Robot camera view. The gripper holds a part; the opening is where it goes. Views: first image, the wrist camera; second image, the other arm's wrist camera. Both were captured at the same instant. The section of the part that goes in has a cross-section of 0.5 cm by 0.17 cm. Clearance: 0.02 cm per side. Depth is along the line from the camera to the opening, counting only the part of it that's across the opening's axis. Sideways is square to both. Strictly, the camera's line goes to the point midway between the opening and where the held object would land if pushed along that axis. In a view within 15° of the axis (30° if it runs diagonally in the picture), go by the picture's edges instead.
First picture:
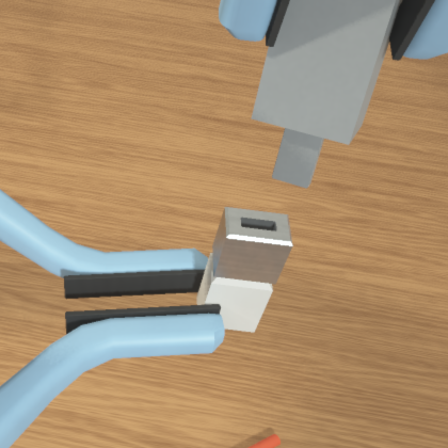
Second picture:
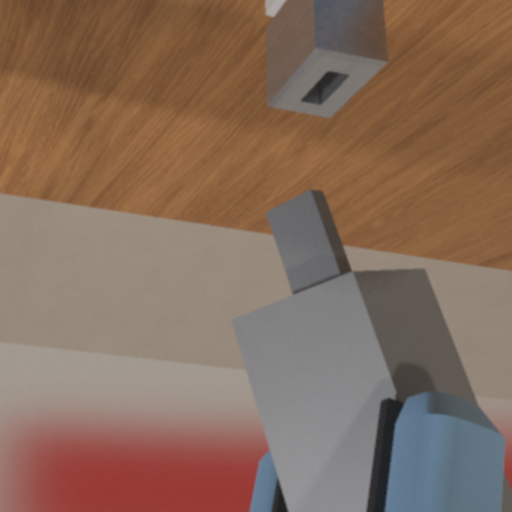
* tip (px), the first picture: (290, 181)
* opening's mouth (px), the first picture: (258, 224)
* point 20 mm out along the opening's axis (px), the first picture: (300, 113)
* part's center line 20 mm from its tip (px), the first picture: (334, 27)
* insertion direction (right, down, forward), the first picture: [-0.09, 0.66, 0.74]
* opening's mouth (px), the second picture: (324, 88)
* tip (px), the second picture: (293, 201)
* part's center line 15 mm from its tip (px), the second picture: (353, 375)
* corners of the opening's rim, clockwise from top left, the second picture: (327, 70), (350, 75), (321, 105), (299, 101)
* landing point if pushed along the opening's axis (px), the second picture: (290, 90)
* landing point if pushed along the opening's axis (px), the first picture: (268, 237)
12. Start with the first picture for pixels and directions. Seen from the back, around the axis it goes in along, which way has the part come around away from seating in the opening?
Clockwise
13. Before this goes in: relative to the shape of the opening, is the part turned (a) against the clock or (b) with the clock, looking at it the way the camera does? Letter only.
b
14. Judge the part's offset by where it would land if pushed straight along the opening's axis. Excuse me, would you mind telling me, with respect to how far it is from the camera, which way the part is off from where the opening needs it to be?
Too near the camera
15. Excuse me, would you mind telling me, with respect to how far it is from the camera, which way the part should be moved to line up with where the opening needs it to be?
Farther from the camera
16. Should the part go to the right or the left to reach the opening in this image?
The left
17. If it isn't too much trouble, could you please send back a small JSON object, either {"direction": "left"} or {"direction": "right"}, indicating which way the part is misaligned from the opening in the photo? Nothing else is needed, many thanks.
{"direction": "right"}
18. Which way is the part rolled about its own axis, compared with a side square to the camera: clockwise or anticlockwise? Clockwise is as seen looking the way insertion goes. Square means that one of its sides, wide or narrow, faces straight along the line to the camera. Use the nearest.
clockwise
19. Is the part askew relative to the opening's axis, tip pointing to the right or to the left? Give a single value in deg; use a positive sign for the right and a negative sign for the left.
5.2
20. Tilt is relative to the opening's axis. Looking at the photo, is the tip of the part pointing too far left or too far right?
It's pointing too far right.
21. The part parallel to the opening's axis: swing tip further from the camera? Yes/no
yes
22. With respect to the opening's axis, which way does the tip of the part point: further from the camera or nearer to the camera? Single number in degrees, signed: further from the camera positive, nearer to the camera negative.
-17.8
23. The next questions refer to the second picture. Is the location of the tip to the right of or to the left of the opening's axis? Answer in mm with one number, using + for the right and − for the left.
-2.9
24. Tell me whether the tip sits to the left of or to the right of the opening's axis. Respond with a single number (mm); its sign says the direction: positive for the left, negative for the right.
2.9
